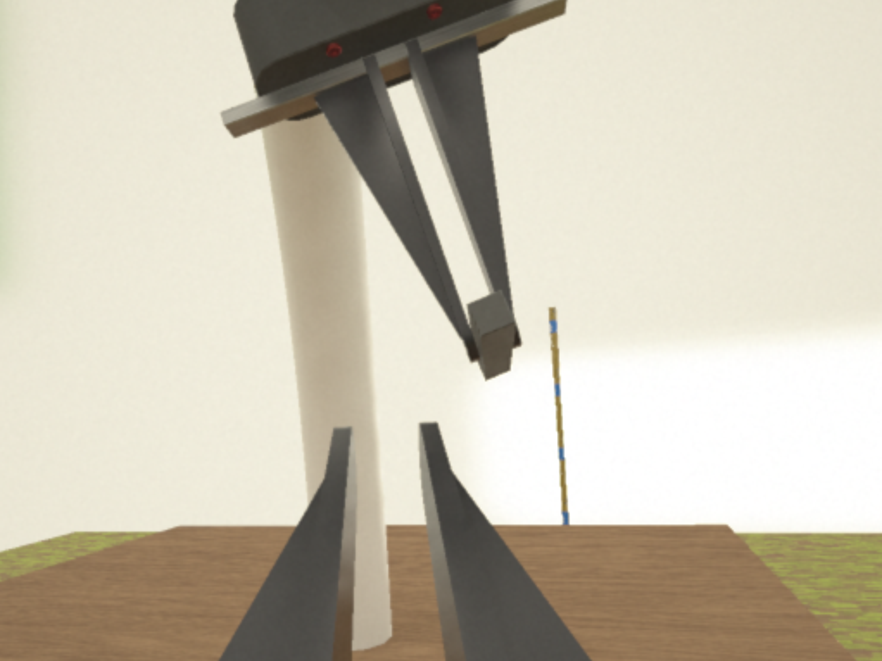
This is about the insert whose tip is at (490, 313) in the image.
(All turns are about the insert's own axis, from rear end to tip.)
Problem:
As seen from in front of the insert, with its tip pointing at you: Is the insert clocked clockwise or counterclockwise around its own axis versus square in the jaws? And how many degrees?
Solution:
4 degrees counterclockwise

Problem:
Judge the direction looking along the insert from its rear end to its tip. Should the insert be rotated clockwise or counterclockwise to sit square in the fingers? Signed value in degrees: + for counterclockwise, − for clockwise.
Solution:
4

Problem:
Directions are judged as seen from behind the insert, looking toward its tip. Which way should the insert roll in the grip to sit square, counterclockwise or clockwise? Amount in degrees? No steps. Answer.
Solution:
4 degrees counterclockwise
